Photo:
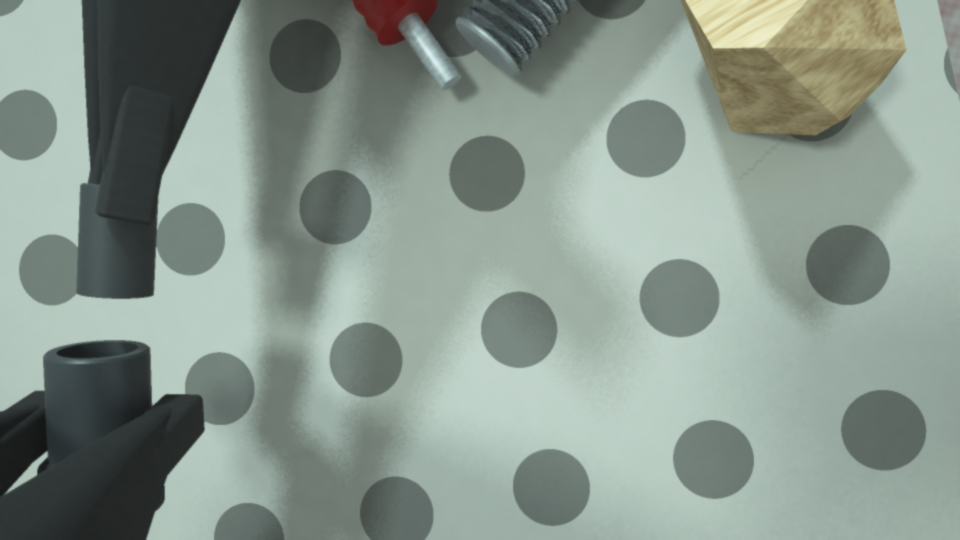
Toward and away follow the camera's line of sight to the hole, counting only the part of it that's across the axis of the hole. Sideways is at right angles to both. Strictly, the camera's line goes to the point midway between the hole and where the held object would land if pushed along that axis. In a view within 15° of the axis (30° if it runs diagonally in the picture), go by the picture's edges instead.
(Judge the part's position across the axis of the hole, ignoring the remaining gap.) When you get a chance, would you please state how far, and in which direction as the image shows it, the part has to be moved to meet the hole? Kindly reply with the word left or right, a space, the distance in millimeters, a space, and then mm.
left 3 mm
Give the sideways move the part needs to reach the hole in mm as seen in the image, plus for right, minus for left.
-3 mm
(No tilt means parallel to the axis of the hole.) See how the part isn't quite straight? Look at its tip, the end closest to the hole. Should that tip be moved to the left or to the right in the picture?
Right
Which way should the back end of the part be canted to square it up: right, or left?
It should be canted left.
